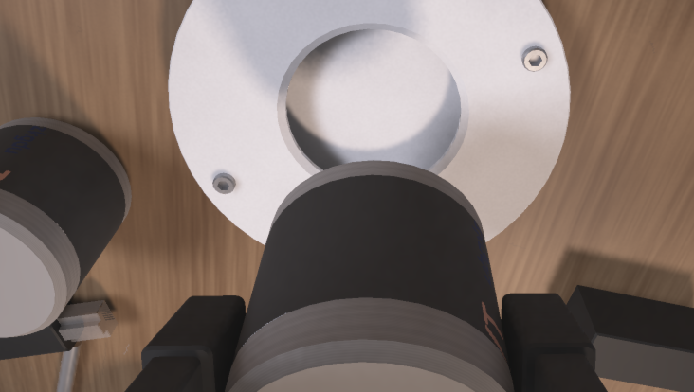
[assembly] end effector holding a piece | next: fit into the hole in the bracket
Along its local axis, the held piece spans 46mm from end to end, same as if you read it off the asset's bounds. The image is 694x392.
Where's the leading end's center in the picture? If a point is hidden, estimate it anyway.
[377, 243]

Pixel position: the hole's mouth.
[373, 117]

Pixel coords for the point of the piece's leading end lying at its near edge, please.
[382, 163]

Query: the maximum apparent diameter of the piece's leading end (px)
193 px

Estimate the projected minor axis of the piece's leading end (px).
145 px

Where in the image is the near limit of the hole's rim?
[377, 31]

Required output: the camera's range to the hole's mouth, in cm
15.6 cm

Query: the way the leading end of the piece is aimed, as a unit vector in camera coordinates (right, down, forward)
[0.01, -0.56, 0.83]

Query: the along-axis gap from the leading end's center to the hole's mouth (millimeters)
42 mm

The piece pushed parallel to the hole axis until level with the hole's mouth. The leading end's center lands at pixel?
[381, 148]

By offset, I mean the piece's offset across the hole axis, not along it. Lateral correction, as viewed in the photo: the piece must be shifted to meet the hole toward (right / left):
Left

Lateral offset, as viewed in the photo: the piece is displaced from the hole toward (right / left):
Right

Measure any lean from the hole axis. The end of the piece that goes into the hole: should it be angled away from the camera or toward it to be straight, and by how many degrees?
Away from the camera, 3°

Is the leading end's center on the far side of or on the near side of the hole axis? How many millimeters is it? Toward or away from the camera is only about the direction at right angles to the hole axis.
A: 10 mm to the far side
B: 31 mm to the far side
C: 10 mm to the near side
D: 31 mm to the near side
A

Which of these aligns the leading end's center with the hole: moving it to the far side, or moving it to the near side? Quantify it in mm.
Near side, 10 mm
